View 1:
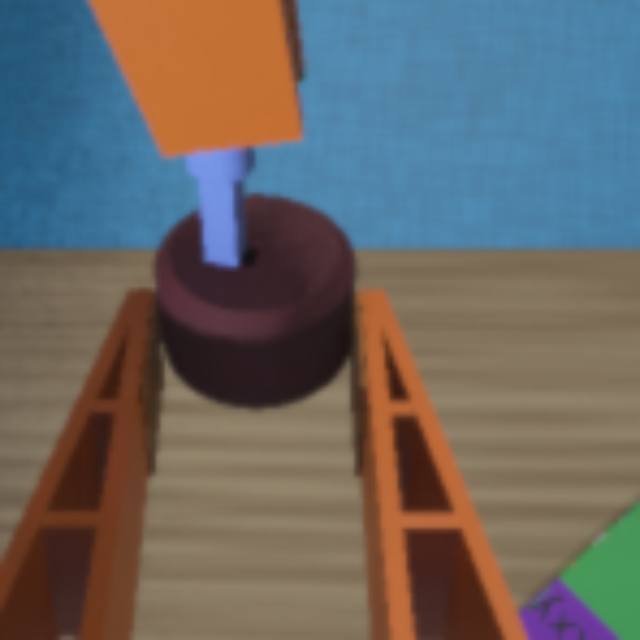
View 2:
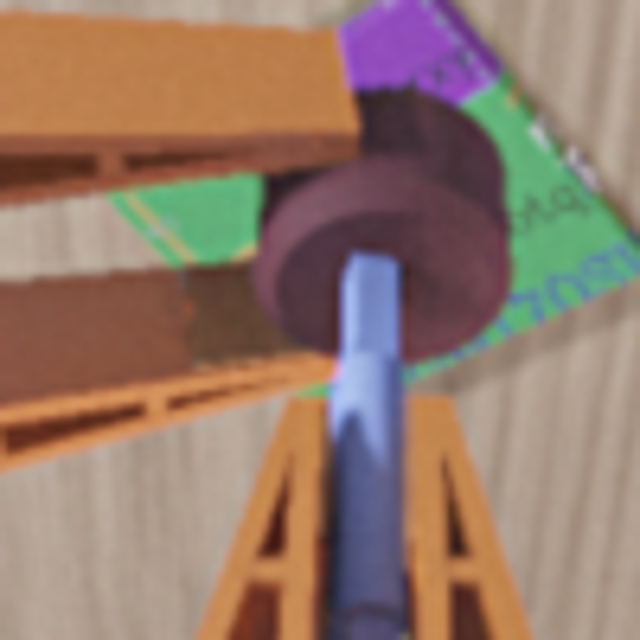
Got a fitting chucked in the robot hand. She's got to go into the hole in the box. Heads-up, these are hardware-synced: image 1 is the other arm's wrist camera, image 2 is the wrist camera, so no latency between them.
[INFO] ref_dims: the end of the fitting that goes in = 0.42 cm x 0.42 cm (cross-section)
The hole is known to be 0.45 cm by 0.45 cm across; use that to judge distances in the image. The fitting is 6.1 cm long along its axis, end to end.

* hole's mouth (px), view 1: (240, 252)
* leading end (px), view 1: (226, 253)
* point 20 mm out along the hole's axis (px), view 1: (233, 129)
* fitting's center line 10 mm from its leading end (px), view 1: (222, 194)
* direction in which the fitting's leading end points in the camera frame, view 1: [0.02, 0.65, 0.76]
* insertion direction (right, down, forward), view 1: [0.02, 0.65, 0.76]
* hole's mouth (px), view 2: (380, 280)
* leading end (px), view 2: (371, 272)
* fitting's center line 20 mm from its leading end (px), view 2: (369, 422)
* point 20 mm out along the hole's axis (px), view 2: (379, 430)
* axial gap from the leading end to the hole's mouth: 1 mm
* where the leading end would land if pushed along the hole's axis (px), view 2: (371, 267)
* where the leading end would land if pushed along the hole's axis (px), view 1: (226, 257)
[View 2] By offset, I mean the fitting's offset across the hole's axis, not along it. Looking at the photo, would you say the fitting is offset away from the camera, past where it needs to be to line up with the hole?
No
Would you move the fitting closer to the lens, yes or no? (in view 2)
No
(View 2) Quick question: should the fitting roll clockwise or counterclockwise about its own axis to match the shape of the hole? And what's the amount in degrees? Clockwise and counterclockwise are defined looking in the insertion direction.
Hard to tell from this view: somewhere between 3° clockwise and 32° counterclockwise. I'd look again from closer, or from another side.
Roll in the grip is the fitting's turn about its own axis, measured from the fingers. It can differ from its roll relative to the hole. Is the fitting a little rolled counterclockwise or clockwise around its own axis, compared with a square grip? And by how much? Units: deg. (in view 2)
Hard to tell from this view: probably between 29° clockwise and 7° counterclockwise. I'd look again from closer, or from another side.
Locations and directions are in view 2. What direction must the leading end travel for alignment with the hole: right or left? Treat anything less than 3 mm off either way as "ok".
ok
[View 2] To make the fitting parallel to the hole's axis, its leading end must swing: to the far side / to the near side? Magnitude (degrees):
0°
